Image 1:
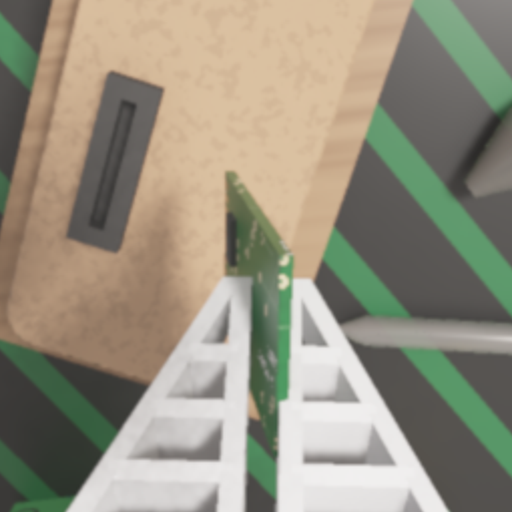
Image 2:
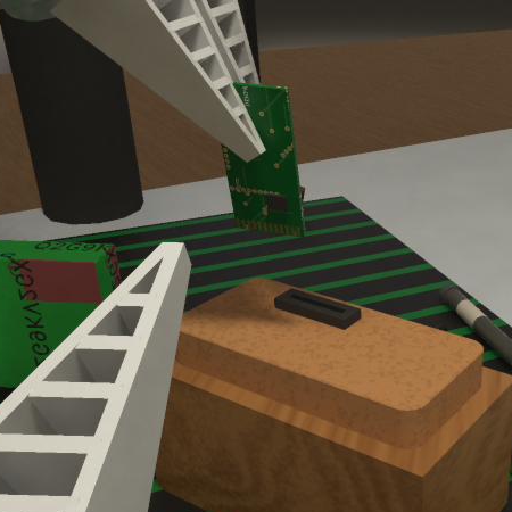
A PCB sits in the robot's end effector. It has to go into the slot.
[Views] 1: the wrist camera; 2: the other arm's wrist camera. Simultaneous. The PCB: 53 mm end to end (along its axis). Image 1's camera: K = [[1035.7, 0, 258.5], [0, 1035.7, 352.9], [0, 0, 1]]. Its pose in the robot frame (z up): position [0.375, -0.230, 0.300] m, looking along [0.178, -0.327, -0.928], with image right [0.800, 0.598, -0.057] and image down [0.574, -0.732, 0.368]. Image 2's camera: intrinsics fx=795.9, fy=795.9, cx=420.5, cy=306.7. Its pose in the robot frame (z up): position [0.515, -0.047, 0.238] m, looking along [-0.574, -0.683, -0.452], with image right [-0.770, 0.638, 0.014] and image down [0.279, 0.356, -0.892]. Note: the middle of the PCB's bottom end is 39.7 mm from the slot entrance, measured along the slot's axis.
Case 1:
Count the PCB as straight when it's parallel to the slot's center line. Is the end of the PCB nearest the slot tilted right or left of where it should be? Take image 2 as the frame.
right
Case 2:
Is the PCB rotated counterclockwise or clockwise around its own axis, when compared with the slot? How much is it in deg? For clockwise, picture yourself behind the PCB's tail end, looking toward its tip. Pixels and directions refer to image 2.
Counterclockwise, 16°
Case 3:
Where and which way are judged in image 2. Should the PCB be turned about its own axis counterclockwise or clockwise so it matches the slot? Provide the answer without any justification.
Clockwise
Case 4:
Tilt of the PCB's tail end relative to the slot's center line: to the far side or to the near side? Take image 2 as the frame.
Near side
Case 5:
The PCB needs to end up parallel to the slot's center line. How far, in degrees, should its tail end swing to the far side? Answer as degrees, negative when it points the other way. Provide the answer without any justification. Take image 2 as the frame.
11
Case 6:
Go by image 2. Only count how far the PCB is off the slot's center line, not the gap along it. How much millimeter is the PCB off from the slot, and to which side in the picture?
14.9 mm to the left
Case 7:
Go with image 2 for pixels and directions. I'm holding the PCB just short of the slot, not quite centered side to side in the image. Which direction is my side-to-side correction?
Rightward.
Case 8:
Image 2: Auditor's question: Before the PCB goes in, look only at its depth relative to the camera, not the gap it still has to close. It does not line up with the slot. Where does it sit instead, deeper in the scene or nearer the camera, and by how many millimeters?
Nearer the camera, 22.5 mm
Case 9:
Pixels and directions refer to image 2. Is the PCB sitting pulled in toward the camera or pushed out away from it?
Pulled in toward the camera, 22.5 mm.
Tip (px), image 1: (229, 247)
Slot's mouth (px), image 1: (112, 166)
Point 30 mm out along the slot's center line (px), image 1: (79, 201)
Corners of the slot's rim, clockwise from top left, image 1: (121, 98), (137, 104), (103, 230), (88, 226)
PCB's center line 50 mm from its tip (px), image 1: (279, 352)
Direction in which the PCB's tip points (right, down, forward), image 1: [-0.15, -0.34, 0.93]
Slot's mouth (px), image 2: (316, 303)
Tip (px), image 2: (271, 231)
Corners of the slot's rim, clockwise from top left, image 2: (287, 296), (293, 293), (346, 310), (341, 313)
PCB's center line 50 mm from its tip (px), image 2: (249, 93)
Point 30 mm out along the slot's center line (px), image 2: (313, 232)
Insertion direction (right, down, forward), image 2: [-0.01, 0.89, 0.45]
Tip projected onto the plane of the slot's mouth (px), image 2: (278, 333)
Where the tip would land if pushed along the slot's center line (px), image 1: (245, 192)
